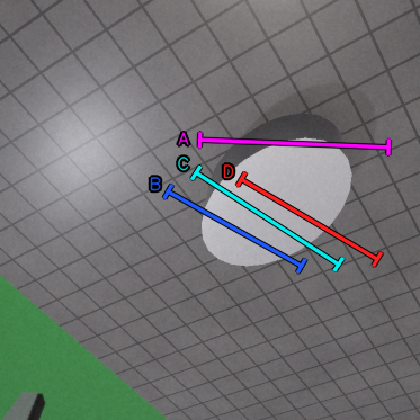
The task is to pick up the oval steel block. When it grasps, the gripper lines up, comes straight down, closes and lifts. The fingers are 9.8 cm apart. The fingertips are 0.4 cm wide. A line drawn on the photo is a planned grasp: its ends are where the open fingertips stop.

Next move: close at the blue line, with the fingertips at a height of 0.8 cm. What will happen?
It slips out as the fingers close.
